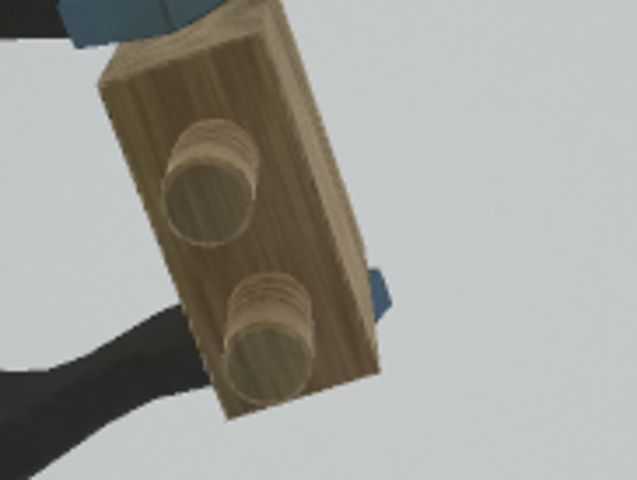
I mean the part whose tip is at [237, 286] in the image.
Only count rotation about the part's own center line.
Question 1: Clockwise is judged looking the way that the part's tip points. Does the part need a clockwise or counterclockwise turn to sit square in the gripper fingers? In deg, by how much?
0 deg
